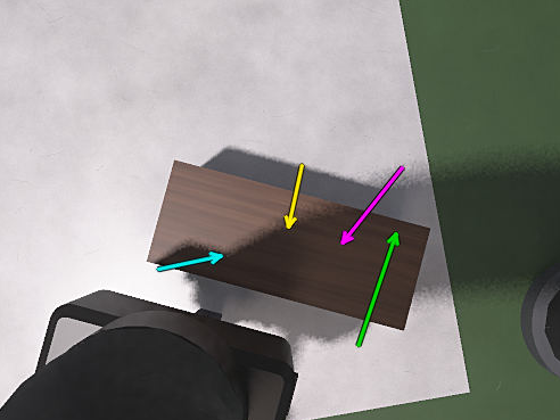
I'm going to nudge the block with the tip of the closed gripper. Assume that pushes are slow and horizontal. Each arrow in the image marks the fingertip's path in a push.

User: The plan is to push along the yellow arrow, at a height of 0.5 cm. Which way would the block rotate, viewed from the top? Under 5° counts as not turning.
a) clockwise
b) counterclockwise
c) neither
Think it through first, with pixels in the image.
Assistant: The push goes from [302, 165] to [288, 226].
In the image, it goes mostly down.
The center of mass is at [286, 242].
The push's line passes through the center of mass.
Pushing down, through the center of mass, slides it with almost no turn.
Answer: c
